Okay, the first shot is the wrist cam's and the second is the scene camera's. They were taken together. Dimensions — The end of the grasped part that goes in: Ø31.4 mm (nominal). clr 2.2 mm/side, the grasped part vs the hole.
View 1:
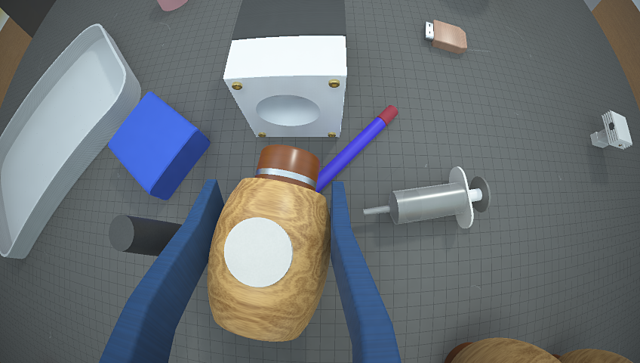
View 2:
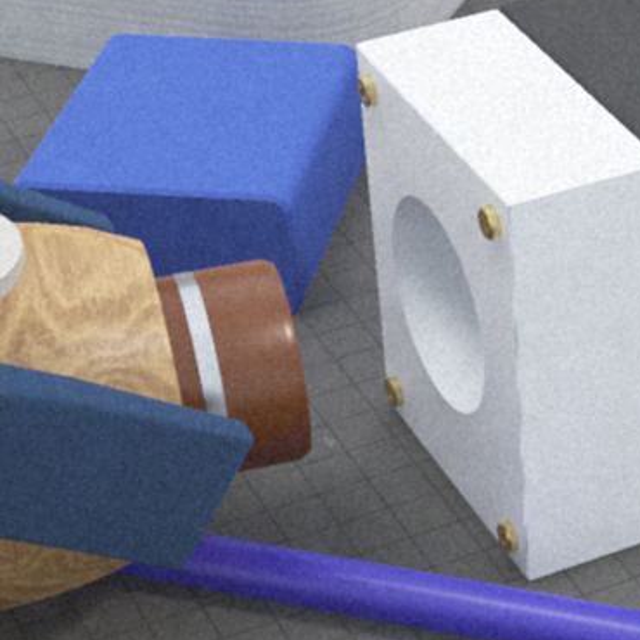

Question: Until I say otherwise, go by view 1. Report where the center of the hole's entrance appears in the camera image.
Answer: (288, 111)
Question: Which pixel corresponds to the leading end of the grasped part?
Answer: (291, 156)
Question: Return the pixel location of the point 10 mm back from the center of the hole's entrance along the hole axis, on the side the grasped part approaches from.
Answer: (286, 128)
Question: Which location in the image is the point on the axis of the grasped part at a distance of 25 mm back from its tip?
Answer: (280, 203)
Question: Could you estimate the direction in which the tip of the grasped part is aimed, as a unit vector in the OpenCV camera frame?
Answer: [0.18, -0.95, 0.24]
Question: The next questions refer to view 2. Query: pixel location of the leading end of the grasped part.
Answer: (289, 358)
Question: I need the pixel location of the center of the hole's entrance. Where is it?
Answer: (436, 305)
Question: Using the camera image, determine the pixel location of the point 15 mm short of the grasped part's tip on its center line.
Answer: (192, 376)
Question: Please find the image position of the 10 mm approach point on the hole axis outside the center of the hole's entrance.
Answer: (378, 322)
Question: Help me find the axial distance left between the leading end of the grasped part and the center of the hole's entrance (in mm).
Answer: 26
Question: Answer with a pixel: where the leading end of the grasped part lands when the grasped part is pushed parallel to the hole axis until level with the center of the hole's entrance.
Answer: (445, 312)
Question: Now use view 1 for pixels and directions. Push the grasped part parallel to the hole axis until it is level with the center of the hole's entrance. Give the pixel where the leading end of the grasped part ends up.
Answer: (293, 111)
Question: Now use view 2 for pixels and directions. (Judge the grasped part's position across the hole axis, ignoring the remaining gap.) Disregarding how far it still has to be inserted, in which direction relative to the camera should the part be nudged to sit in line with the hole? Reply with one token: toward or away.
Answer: away
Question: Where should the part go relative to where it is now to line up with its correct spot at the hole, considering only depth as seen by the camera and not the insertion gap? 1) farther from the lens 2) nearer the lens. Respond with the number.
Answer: 1
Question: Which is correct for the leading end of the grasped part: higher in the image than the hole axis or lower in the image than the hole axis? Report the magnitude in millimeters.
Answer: 2 mm lower
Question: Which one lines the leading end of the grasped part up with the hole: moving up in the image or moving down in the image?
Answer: up
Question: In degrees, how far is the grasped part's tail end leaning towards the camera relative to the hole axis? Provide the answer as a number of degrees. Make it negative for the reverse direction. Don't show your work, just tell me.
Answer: -8
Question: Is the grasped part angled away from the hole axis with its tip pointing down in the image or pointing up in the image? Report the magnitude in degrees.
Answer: 5° down
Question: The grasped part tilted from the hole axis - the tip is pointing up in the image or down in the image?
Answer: down
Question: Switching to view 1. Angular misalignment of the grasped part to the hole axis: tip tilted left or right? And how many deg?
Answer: 9° right
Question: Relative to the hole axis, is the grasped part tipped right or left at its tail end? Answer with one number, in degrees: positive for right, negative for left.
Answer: -9
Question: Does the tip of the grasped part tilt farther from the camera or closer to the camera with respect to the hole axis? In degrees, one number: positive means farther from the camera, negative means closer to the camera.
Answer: -1
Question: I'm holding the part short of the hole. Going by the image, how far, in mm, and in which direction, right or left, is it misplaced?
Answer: 3 mm, right
